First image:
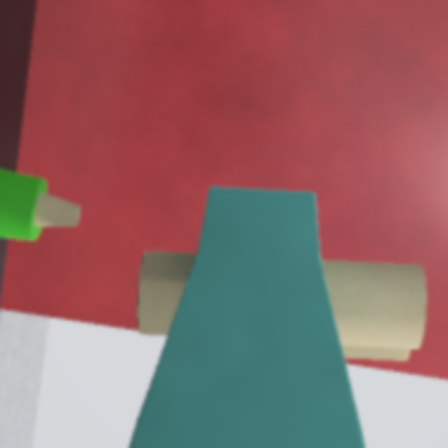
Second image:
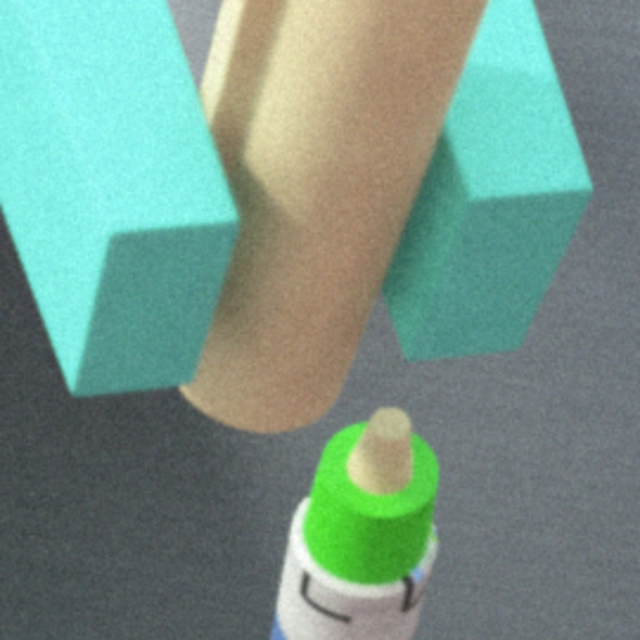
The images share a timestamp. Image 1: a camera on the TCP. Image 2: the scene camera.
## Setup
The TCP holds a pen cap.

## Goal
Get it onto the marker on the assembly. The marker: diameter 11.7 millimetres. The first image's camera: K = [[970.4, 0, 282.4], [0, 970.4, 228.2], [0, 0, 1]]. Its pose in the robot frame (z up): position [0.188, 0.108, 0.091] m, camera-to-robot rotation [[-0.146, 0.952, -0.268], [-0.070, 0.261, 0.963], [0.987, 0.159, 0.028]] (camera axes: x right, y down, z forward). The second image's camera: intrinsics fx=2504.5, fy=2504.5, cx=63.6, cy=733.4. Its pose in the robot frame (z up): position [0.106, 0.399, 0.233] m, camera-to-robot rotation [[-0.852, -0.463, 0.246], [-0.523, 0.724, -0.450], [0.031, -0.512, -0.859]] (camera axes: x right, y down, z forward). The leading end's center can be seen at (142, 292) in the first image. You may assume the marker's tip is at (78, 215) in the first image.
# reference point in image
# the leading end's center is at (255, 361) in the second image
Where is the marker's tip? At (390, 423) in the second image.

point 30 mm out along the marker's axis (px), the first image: (254, 244)
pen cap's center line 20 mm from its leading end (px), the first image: (256, 298)
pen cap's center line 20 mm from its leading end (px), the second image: (308, 197)
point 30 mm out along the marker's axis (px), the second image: (446, 181)
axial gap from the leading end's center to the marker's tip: 12.0 mm
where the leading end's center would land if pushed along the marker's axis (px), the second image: (242, 450)
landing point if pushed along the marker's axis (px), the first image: (74, 281)

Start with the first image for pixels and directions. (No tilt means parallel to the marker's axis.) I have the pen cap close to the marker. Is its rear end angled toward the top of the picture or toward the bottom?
Top

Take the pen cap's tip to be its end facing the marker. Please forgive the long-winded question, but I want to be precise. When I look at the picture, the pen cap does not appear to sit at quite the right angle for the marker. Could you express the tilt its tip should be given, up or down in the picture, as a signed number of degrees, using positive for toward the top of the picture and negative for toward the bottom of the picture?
+6°

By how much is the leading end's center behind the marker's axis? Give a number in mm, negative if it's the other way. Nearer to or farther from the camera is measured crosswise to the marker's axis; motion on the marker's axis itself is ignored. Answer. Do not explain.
7.4

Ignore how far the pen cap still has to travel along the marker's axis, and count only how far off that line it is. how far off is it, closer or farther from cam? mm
farther, 7.4 mm
